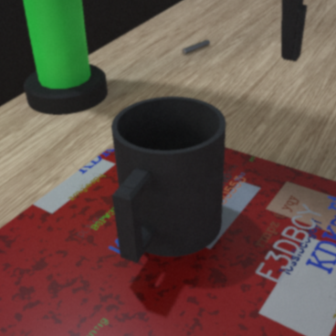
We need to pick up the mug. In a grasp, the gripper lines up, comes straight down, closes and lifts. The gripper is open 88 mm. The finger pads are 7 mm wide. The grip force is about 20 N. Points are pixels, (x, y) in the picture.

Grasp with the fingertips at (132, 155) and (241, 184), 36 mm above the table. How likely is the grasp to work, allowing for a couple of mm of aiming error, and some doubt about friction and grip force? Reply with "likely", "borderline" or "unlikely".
borderline
